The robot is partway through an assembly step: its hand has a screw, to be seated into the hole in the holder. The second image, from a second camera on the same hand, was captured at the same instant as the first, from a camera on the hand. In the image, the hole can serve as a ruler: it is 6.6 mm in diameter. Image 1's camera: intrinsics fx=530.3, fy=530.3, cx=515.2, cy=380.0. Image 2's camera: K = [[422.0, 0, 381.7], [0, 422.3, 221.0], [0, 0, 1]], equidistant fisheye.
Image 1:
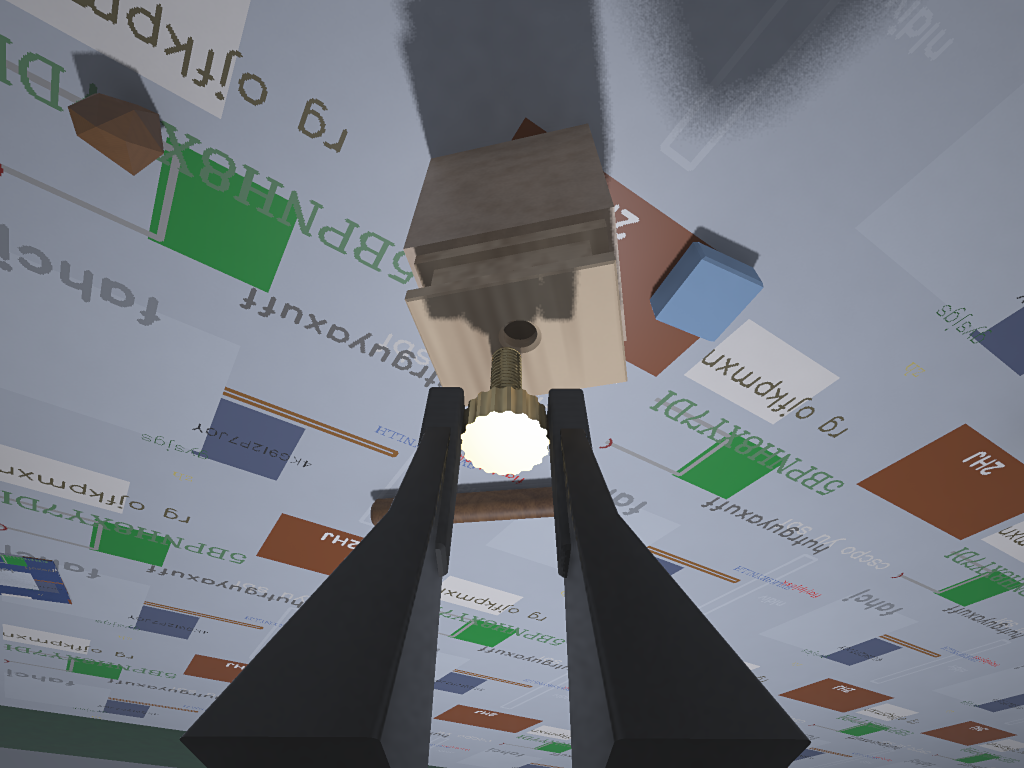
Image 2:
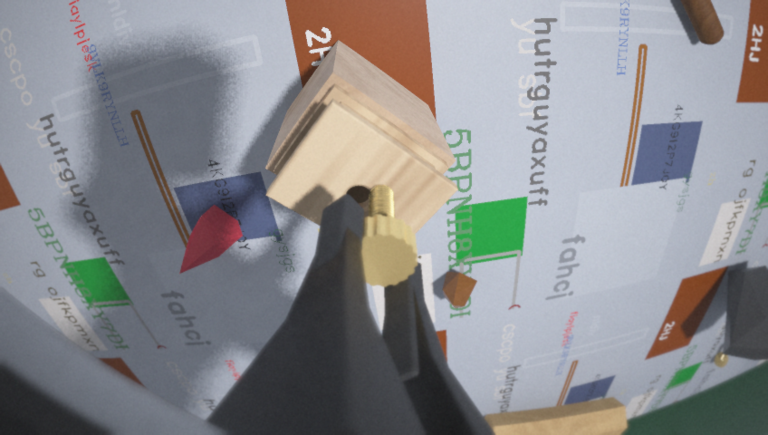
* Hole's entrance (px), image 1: (520, 336)
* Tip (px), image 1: (506, 358)
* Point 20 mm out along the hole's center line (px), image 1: (521, 413)
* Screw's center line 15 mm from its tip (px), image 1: (505, 409)
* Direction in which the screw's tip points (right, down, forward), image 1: [0.00, -0.61, 0.79]
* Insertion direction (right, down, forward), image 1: [0.00, -0.68, 0.73]
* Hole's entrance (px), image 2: (358, 198)
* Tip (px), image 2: (381, 194)
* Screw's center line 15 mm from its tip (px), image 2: (381, 233)
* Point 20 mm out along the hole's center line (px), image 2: (360, 250)
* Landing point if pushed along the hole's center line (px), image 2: (381, 193)
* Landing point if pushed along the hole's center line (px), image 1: (506, 357)

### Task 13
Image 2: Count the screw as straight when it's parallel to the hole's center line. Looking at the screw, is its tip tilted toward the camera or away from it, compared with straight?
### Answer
toward

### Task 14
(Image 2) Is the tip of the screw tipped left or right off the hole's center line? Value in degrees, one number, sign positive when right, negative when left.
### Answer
+4

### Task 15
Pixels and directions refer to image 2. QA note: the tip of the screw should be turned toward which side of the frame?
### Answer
Left

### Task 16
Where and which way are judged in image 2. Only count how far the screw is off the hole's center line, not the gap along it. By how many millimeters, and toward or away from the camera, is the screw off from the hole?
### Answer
1 mm toward the camera.

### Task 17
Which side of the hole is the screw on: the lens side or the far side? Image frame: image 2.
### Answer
the lens side

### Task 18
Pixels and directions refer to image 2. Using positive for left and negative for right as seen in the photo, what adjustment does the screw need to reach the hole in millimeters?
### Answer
+6 mm
